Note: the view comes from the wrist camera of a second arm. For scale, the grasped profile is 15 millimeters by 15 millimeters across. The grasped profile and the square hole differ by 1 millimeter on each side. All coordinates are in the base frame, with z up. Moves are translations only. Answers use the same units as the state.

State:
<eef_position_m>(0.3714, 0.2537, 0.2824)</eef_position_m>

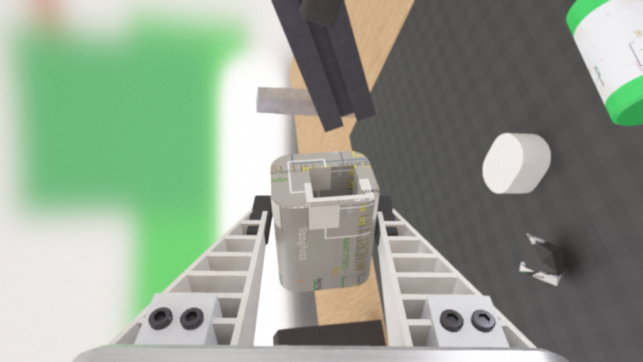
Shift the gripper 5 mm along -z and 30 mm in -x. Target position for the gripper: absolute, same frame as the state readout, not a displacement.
(0.3414, 0.2537, 0.2774)
